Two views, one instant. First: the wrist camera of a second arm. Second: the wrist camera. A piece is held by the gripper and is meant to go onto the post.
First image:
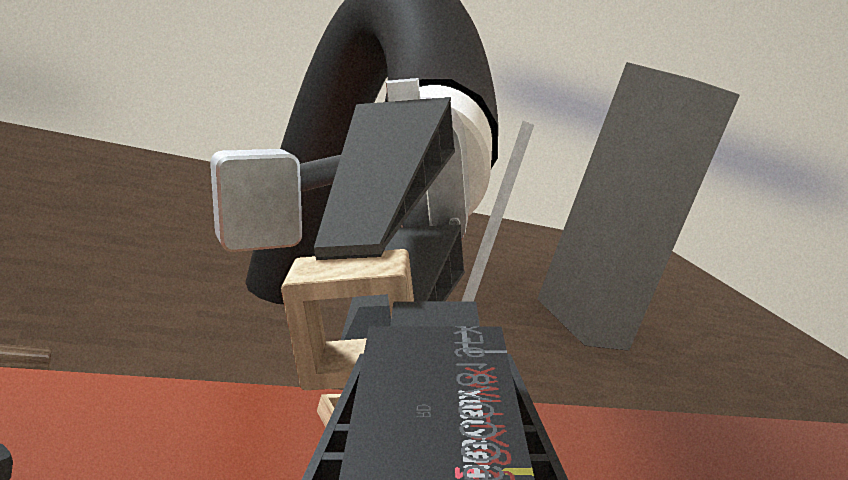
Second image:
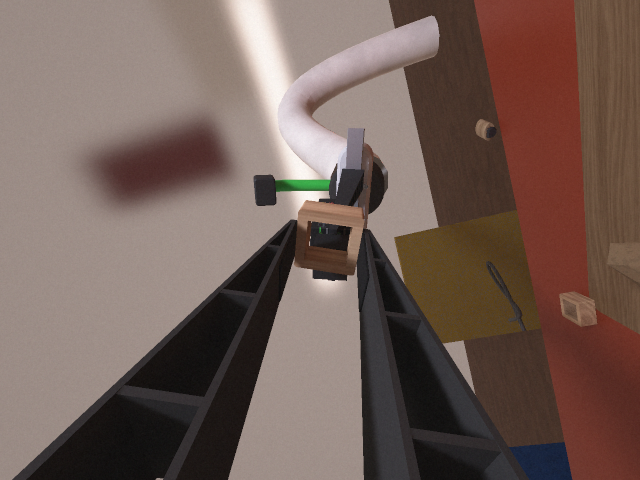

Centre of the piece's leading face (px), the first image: [351, 335]
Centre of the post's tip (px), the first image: [434, 338]
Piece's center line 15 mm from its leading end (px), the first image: [357, 307]
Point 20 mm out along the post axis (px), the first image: [434, 304]
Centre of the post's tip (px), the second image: [330, 264]
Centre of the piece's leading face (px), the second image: [330, 231]
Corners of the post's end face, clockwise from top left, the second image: [312, 247], [349, 249], [346, 280], [312, 278]
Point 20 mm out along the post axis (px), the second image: [328, 284]
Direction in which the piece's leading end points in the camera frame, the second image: [0.12, -0.41, 0.90]
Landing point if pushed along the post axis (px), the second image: [330, 230]
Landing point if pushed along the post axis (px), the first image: [350, 336]
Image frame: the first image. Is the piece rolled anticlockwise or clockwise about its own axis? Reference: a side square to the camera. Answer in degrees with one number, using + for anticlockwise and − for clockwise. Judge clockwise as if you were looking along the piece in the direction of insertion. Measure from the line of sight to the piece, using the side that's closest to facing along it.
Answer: -19
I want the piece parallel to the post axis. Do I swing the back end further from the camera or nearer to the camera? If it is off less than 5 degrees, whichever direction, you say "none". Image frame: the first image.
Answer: none
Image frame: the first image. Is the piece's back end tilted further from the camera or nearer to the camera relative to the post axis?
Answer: Nearer
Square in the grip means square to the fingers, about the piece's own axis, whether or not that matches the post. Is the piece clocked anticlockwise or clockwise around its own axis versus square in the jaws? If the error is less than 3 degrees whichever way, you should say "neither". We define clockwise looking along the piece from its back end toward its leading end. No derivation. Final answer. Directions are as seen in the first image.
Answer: neither
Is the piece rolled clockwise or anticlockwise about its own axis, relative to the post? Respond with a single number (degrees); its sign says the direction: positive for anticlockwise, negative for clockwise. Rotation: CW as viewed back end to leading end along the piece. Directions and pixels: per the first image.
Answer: -5
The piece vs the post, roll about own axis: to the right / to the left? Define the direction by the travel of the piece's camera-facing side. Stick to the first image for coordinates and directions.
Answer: Left
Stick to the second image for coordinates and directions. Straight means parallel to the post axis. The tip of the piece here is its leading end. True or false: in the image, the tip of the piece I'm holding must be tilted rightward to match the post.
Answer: False
